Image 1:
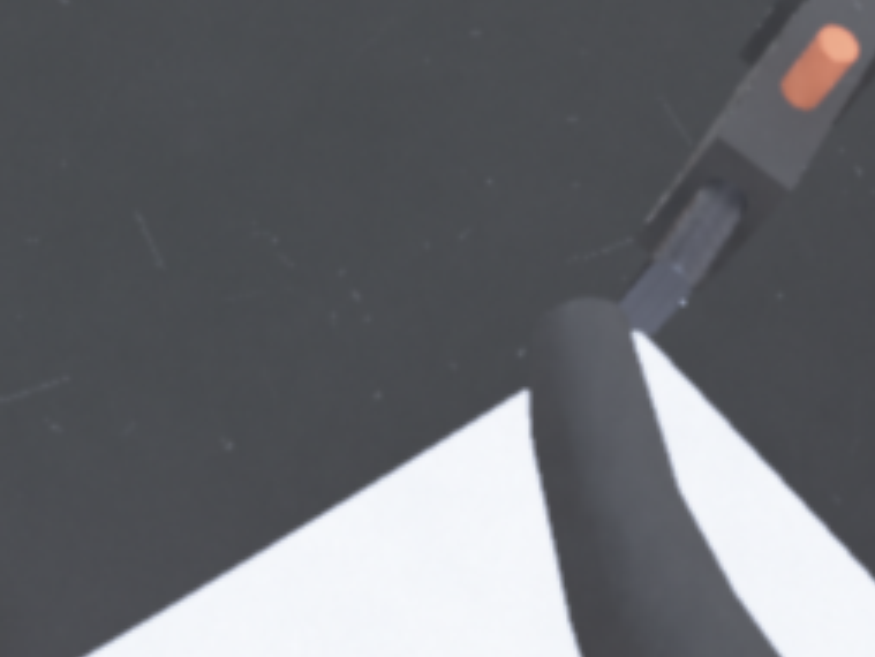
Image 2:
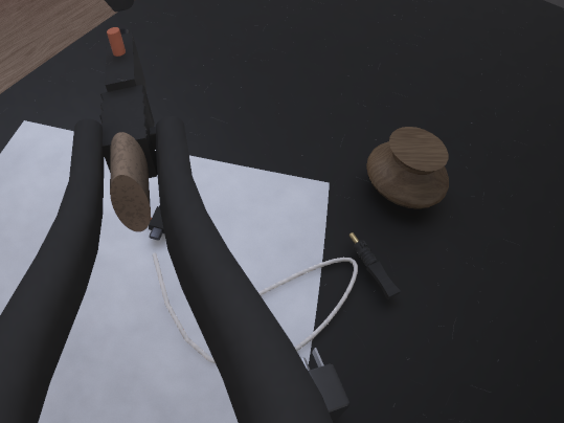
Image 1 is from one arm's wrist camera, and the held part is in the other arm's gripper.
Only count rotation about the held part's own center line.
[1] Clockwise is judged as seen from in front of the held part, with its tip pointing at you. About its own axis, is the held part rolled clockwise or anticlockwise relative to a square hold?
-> Clockwise
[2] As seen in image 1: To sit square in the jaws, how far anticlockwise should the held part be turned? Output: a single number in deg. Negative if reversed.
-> +12
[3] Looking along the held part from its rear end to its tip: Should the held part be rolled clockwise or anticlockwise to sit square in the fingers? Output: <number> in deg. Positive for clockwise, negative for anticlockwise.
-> +12
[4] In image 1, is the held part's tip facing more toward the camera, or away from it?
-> Toward
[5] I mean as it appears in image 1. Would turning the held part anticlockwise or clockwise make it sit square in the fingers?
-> Anticlockwise
